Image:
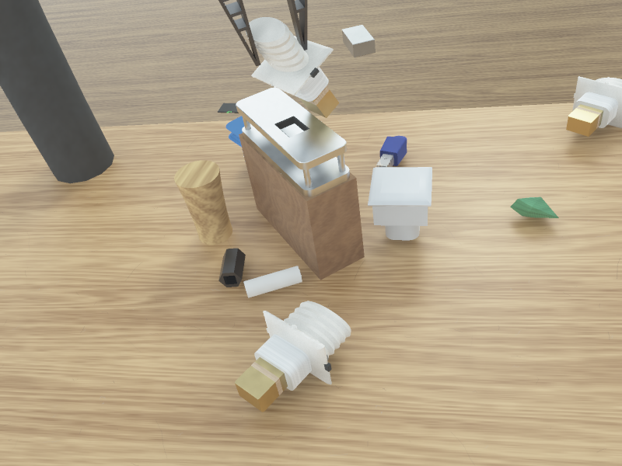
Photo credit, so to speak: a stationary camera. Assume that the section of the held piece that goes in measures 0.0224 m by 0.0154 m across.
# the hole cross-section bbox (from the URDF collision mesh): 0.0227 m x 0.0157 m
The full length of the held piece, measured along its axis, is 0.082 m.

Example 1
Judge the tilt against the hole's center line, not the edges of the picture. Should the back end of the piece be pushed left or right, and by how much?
Right, 24°
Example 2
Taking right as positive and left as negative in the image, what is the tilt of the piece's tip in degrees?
24°
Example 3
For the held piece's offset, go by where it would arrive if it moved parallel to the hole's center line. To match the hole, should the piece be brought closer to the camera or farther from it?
Closer
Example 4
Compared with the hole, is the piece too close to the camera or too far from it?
Too far
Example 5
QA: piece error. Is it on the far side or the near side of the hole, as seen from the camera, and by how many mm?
Far side, 13.5 mm
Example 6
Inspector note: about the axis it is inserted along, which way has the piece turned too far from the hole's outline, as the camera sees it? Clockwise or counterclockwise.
counterclockwise
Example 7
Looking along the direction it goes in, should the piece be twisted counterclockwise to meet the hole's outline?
No.
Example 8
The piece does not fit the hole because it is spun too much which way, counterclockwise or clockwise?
counterclockwise
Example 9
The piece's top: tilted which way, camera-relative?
Toward the camera.
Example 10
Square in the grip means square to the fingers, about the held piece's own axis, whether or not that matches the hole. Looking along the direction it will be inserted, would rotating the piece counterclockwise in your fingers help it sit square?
No
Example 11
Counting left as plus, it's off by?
-26.6 mm
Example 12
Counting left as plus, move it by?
26.6 mm
